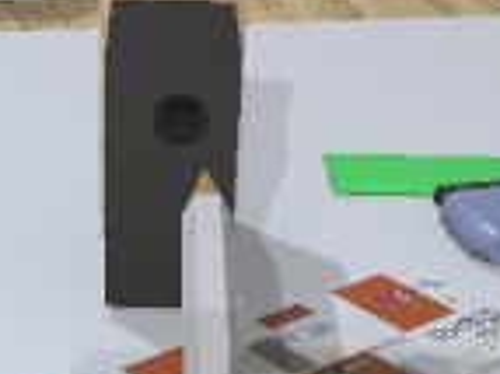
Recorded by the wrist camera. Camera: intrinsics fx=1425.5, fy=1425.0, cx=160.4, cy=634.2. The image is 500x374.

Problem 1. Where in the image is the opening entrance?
(180, 123)
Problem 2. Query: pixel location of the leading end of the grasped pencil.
(205, 171)
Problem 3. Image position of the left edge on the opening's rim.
(155, 123)
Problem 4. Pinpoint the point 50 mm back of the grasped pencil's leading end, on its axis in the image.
(210, 305)
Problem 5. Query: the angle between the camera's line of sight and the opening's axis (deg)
20°
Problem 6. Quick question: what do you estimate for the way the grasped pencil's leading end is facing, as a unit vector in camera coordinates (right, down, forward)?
[0.01, -0.64, 0.77]
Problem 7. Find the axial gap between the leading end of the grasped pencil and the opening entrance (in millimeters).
24 mm
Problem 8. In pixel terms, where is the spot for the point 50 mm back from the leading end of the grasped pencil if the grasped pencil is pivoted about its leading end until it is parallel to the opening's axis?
(210, 305)
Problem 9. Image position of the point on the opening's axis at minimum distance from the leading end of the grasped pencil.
(180, 174)
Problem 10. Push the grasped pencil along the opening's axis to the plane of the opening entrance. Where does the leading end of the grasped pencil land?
(203, 120)
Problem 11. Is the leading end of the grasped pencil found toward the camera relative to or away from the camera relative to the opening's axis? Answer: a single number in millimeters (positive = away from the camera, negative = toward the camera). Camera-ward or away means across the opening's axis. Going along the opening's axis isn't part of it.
0
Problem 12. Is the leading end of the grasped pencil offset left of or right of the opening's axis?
Right
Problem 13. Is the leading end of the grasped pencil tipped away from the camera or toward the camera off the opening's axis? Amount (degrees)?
0°
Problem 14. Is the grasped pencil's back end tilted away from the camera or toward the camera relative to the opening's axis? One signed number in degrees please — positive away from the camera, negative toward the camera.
0
